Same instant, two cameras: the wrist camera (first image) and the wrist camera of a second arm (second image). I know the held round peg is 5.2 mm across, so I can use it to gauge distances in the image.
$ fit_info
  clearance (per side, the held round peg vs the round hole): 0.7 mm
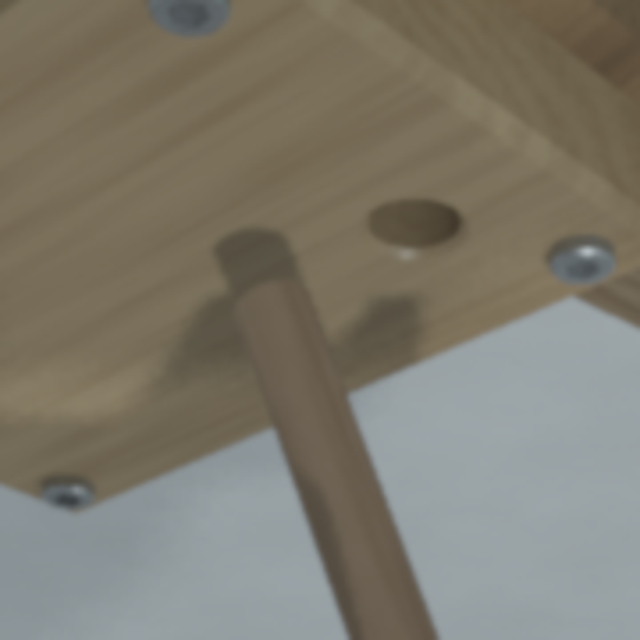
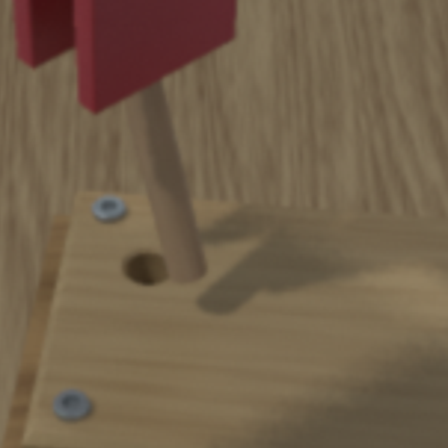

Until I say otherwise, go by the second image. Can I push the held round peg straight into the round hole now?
Not yet. Swing the held round peg's back end 14° right and 13° closer to the camera, pivoting on its tip. Move the held round peg 5.4 mm left and 8.1 mm farther from the camera. Then push it straight in.
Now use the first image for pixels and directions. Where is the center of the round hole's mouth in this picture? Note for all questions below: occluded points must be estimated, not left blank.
[414, 229]
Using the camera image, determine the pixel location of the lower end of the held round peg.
[271, 303]
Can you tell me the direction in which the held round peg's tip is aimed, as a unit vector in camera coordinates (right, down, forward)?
[-0.32, -0.83, 0.46]
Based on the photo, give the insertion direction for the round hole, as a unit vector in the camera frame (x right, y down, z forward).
[0.00, -0.89, 0.46]
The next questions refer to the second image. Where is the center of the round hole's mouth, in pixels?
[148, 266]
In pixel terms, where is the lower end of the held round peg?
[188, 272]
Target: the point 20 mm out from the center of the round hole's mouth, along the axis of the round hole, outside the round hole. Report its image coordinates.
[150, 154]
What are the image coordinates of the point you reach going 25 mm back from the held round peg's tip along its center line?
[145, 101]
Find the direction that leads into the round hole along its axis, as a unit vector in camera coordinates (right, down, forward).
[0.02, 0.66, 0.75]
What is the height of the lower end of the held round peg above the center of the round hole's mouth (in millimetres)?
6.9 mm
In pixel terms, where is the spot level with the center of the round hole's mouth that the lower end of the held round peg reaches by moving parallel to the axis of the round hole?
[186, 309]
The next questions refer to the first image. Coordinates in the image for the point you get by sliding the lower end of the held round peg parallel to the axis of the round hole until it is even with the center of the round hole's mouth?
[274, 216]
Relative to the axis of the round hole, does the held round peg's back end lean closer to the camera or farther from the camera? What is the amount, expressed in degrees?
Closer, 2°
